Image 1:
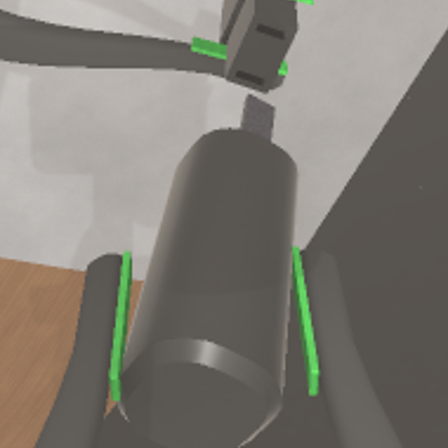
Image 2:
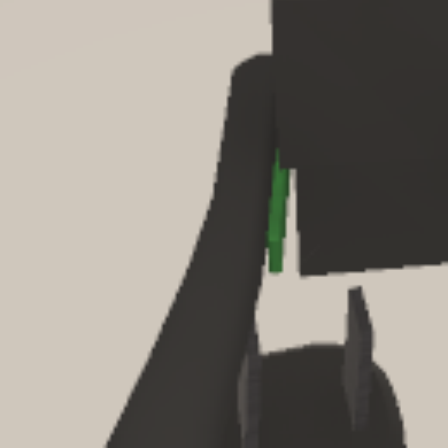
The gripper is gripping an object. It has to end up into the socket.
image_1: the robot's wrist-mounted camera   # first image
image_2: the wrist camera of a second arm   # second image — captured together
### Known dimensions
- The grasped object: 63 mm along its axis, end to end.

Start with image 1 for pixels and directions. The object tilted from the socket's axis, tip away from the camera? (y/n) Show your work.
If it were straight, the object would be seen about 37° from end-on
It's seen about 39° from end-on
Its rear end leans 39 - 37 = 2° away from the camera, so its tip points towards the camera
Answer: no
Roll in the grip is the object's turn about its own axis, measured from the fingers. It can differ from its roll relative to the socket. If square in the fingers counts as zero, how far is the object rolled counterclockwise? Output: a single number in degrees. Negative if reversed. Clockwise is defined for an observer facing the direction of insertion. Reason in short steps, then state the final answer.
Across its tip, its midline runs from [231, 114] to [257, 128]
Square in the fingers, that would run from [230, 120] to [260, 122]
So it's rolled about 30° clockwise
Answer: -30
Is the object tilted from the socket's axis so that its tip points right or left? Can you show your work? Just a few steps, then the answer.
Tip at [245, 121]
50 mm back along its center line: [208, 328]
If it were straight, that would be at [240, 322]
The difference has a component of 32.1 px left
At about 6.59 px/mm, that's 32.1 / 6.59 = 4.9 mm
Its rear end leans asin(4.9 / 50) = 6° that way, so its tip points right
Answer: right
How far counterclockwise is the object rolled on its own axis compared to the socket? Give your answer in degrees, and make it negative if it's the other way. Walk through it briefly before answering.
Across its tip, its midline runs from [231, 114] to [257, 128]
Matched to the socket, that would run from [230, 116] to [259, 127]
So it's rolled about 9° clockwise
Answer: -9
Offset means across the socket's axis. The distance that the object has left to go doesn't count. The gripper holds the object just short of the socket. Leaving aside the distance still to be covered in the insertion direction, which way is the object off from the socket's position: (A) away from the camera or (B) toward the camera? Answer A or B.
A
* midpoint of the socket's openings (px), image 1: [260, 55]
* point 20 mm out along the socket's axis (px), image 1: [261, 109]
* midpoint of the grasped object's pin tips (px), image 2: [306, 319]
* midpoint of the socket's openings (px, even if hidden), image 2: [381, 226]
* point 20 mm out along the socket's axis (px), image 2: [381, 347]
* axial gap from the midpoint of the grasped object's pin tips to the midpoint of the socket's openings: 13.5 mm
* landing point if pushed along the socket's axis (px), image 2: [303, 235]
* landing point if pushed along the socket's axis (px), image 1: [245, 85]
